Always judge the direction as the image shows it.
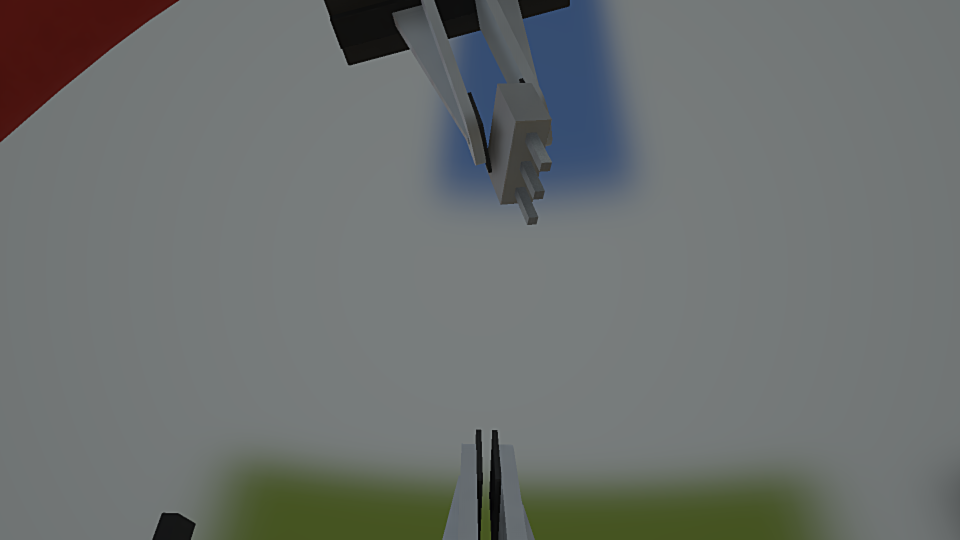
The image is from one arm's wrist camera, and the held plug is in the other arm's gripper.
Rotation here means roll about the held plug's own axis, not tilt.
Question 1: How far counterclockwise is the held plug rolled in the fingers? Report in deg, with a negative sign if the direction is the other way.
-16
